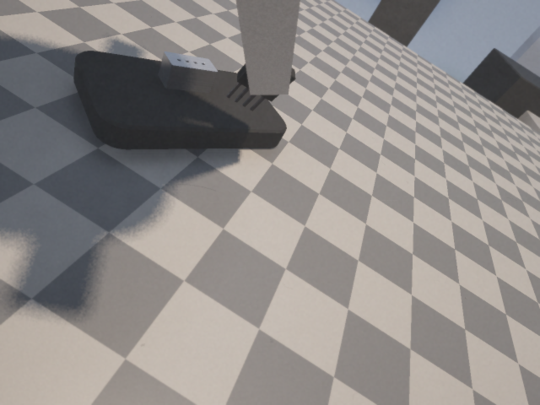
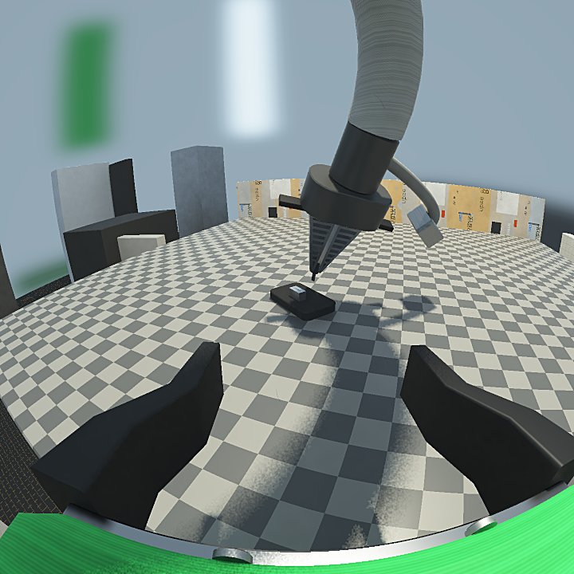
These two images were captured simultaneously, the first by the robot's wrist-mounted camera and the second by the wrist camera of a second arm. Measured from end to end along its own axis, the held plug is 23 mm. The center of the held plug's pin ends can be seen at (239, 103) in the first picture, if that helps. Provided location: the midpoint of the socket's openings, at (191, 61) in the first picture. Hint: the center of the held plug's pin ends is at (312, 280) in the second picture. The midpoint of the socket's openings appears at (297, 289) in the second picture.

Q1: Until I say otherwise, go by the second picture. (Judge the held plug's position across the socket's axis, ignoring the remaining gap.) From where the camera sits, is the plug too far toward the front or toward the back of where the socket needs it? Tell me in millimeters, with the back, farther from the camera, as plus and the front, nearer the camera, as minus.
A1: +22 mm

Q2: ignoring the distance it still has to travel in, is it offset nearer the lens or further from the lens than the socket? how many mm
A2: further from the lens, 22 mm

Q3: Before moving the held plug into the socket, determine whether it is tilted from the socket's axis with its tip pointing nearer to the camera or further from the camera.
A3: nearer

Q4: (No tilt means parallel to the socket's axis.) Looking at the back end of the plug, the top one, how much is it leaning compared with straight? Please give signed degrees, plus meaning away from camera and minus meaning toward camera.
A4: +15°

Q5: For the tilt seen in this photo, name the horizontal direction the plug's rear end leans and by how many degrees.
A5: Right, 12°

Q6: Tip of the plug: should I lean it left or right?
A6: Right.

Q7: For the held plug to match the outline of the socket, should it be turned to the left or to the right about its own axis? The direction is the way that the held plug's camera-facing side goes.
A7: right

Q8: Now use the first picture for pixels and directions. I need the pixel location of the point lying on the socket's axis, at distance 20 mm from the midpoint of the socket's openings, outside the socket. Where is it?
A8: (207, 11)

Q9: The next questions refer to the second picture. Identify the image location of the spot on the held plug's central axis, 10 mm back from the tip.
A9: (314, 272)

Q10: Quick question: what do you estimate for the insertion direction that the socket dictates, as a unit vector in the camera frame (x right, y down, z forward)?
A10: [0.05, 0.92, 0.38]

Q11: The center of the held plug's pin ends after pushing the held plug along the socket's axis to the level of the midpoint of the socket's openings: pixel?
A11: (312, 281)

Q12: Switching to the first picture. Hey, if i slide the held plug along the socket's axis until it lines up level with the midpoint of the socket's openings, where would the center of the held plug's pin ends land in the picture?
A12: (238, 106)

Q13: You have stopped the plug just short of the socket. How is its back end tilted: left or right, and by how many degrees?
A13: Right, 14°
